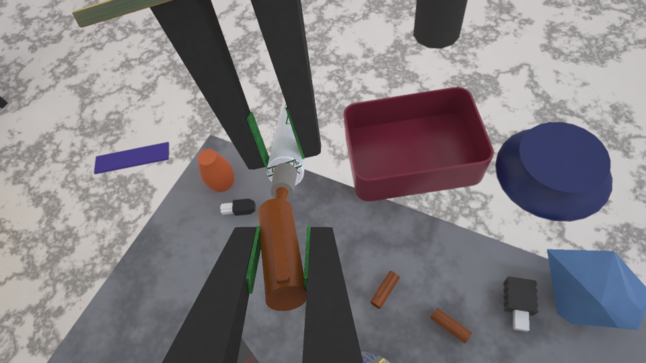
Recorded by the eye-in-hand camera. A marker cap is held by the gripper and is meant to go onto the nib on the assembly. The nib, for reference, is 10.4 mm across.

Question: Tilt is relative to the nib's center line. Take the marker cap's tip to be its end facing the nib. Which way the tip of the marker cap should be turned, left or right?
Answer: It should be turned to the right.
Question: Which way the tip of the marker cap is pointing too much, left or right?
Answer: It points too much to the left.
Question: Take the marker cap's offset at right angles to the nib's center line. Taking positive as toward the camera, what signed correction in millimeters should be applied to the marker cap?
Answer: -1.3 mm
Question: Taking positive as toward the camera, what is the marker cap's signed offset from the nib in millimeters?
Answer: +1.3 mm
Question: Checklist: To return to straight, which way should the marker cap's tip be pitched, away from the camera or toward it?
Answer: The tip should be pitched 5° away from the camera.
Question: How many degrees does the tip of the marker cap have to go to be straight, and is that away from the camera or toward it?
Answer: 5°, away from the camera
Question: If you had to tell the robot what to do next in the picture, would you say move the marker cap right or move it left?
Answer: I'd say move it right.
